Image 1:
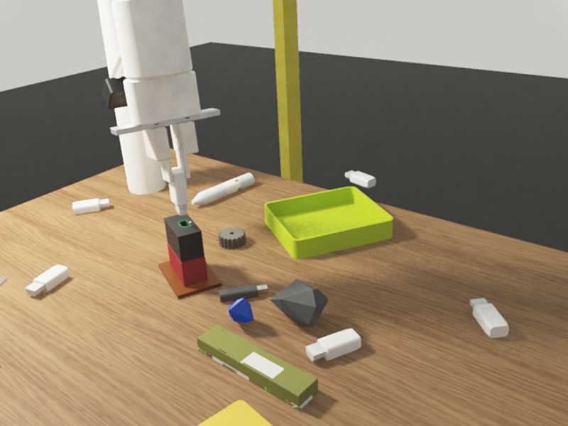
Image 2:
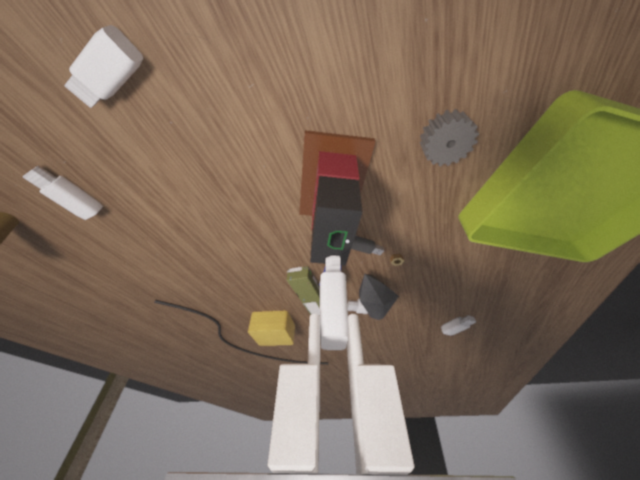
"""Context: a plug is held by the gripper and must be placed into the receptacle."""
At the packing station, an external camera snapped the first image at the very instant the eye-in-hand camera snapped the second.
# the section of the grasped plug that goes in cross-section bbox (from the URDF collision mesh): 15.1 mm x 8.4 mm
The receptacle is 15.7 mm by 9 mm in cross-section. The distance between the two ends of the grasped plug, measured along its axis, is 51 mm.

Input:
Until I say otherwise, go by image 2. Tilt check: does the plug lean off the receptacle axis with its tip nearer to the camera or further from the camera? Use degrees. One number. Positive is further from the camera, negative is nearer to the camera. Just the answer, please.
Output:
0

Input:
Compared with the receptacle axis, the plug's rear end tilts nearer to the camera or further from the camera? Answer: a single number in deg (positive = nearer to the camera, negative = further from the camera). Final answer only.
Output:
0

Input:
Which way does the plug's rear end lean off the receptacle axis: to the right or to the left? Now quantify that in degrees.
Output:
0 degrees

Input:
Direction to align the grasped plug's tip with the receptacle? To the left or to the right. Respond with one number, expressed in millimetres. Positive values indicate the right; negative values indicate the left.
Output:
3.1

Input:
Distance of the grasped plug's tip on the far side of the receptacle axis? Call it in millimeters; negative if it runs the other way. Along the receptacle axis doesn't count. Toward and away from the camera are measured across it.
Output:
4.1

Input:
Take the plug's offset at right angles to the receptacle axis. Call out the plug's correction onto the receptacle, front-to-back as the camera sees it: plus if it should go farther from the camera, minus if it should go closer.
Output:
-4.1 mm

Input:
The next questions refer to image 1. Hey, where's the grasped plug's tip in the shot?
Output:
(181, 212)

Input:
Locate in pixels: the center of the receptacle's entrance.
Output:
(184, 223)

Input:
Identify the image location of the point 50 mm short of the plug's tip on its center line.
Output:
(175, 171)

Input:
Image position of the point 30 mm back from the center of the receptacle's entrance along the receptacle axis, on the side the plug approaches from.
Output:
(180, 199)

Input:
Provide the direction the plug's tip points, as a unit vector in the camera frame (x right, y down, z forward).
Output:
[0.04, 0.90, 0.43]

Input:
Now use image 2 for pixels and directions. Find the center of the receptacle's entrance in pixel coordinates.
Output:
(336, 240)

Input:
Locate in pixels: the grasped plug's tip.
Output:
(332, 263)

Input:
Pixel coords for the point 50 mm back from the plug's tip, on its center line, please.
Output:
(333, 341)

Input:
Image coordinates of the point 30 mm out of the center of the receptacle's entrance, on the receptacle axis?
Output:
(337, 277)

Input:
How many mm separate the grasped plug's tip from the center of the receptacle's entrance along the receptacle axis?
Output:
16.3 mm

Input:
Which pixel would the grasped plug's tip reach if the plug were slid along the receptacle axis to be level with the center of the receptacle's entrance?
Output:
(332, 244)

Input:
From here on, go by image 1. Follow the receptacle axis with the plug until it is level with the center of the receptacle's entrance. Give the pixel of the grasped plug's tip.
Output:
(183, 225)

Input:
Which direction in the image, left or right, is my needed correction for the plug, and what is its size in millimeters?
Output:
Right, 1.2 mm

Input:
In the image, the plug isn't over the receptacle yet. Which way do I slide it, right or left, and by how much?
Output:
Right, 1.2 mm

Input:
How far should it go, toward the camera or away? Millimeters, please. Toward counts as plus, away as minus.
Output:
-5.0 mm

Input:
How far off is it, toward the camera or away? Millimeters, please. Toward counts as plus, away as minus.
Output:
+5.0 mm
